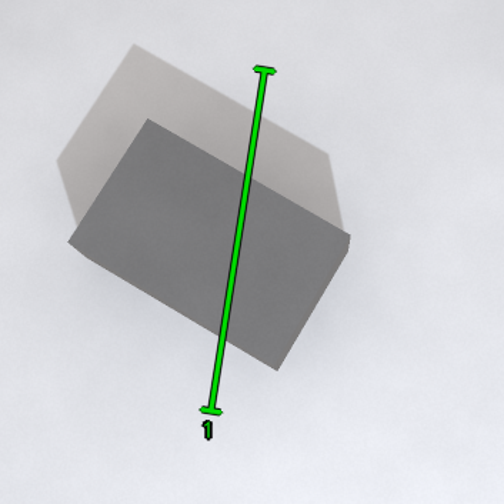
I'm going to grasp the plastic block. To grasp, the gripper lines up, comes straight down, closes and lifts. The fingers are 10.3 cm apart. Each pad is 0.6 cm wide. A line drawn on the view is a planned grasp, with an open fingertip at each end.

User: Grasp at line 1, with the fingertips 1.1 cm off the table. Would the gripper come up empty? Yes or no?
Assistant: No
